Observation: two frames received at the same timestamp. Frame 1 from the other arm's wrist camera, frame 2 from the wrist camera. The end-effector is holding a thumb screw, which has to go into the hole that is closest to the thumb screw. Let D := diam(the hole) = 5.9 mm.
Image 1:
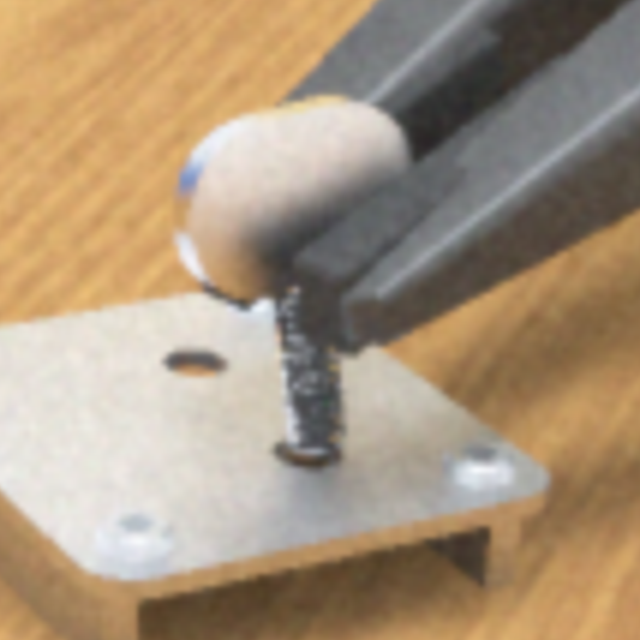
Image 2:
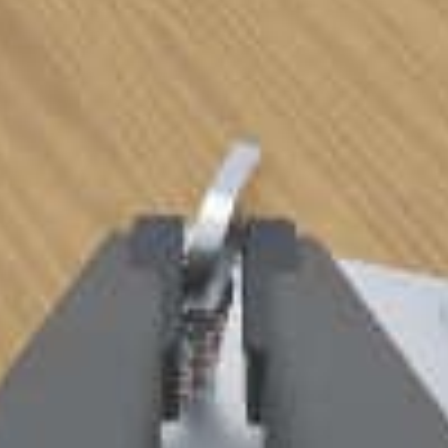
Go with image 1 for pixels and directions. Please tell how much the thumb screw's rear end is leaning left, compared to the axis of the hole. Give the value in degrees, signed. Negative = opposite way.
+9
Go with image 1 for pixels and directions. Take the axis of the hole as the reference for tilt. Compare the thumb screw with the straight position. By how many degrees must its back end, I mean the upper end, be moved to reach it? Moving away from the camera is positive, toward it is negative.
-2°
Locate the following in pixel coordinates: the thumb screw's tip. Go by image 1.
(317, 443)
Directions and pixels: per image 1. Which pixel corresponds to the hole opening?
(308, 452)
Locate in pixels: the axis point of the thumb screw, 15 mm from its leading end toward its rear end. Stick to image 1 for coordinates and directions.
(300, 271)
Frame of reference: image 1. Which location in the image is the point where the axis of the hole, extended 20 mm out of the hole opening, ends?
(325, 225)
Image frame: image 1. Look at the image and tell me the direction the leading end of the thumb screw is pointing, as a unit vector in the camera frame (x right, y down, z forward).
[0.12, 0.89, 0.45]
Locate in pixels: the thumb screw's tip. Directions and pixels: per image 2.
(191, 383)
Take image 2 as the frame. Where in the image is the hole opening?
(191, 379)
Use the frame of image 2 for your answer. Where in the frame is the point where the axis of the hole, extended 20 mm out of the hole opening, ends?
(194, 238)
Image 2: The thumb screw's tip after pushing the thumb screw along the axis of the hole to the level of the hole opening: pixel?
(191, 386)
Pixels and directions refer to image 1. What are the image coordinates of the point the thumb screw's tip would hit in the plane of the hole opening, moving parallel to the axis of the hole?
(317, 448)
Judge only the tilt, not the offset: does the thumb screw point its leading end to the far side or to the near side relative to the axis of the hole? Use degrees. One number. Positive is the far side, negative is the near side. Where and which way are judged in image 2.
-4
